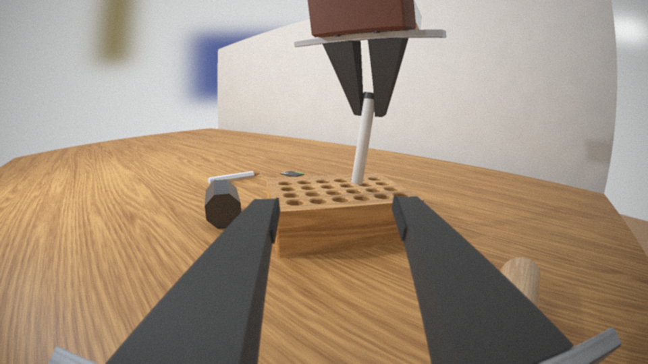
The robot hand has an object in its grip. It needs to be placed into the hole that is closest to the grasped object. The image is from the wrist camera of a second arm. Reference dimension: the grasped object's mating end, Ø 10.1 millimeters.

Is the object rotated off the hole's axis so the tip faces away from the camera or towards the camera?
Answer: Towards
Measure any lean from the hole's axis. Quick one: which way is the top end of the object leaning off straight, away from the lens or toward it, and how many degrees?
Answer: Away from the lens, 4°
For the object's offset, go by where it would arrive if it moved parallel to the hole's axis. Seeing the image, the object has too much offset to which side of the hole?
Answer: The right
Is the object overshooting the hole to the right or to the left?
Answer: right
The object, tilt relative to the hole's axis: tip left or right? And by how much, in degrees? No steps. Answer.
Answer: 6° left
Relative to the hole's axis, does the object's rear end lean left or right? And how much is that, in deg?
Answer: 6° right
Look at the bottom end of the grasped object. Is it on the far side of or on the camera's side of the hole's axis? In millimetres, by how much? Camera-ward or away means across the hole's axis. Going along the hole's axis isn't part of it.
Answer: Can't tell exactly from this view: probably between 16.0 mm to the camera's side and 3.0 mm to the camera's side. A closer look or another angle would help.
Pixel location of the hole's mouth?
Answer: (354,191)
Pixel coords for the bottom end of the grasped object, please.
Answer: (356,183)
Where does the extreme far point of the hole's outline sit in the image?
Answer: (354,189)
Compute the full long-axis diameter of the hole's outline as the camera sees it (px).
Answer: 15
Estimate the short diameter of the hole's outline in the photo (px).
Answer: 4
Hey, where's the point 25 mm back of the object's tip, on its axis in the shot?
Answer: (361,155)
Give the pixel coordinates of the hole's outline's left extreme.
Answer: (346,190)
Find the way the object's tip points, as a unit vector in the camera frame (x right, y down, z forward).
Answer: [-0.14, 0.97, 0.21]
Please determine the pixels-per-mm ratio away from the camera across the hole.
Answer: 0.3
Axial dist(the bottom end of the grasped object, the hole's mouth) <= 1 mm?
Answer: No
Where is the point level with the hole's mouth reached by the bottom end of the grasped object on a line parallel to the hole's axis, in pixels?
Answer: (356,193)
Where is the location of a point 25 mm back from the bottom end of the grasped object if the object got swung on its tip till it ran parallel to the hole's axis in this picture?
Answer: (358,155)
